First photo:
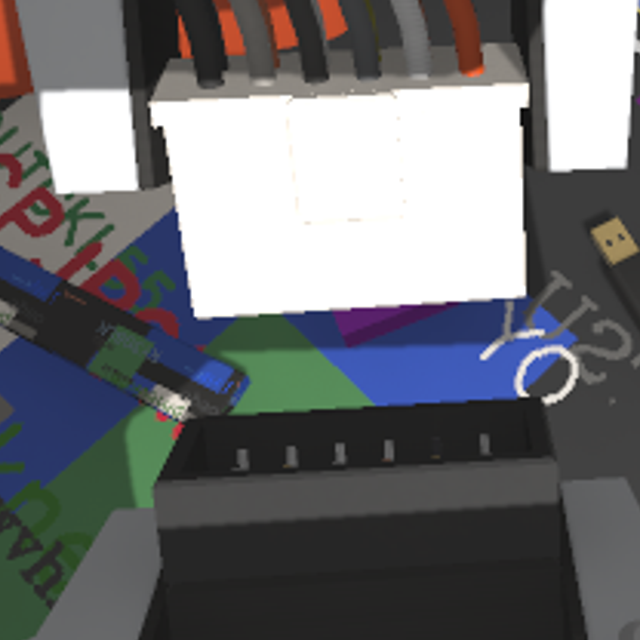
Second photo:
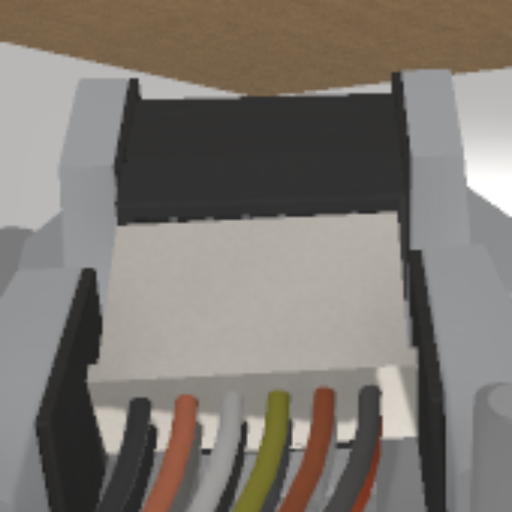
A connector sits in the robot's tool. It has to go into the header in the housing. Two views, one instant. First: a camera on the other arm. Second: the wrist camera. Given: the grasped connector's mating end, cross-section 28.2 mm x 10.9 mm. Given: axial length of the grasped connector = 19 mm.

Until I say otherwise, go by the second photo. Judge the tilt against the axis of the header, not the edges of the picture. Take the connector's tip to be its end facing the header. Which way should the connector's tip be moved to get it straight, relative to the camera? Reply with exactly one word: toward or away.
away
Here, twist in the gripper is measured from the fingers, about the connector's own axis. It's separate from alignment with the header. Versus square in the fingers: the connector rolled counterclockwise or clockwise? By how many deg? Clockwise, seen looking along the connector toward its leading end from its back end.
0°
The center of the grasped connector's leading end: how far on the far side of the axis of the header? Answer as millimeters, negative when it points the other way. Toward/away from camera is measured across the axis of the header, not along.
-9
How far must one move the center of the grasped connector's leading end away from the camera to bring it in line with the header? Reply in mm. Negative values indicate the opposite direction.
9
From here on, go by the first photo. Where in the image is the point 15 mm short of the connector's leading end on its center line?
[348, 121]
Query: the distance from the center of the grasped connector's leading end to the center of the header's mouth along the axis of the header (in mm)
11 mm
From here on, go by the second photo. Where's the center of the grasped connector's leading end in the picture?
[261, 252]
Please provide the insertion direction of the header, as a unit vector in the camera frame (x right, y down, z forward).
[-0.07, -0.52, 0.85]
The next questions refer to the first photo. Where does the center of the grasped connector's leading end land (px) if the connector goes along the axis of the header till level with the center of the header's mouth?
[372, 399]
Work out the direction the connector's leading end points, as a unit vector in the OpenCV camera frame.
[0.01, 0.88, 0.47]
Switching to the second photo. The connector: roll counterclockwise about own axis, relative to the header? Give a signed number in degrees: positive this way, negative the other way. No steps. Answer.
1
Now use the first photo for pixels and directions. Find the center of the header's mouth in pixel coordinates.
[361, 436]
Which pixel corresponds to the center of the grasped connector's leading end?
[363, 281]
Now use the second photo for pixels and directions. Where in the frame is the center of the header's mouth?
[264, 254]
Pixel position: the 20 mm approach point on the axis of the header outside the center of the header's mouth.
[259, 374]
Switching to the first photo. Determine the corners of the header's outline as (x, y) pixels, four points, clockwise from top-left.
[203, 422], [524, 403], [532, 451], [179, 473]
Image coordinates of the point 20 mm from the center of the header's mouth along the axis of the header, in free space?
[343, 207]
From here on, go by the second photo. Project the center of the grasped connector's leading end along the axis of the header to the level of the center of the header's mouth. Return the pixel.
[264, 190]
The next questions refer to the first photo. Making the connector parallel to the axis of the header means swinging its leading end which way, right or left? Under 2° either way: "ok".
ok
